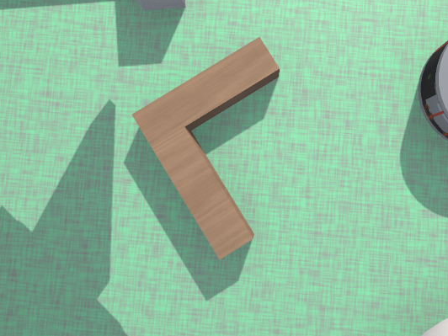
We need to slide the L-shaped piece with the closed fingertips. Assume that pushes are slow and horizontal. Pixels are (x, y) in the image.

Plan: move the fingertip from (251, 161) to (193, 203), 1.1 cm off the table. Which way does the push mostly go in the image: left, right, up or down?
left

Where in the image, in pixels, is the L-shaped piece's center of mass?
(206, 139)

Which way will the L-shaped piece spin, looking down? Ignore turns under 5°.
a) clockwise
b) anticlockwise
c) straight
a
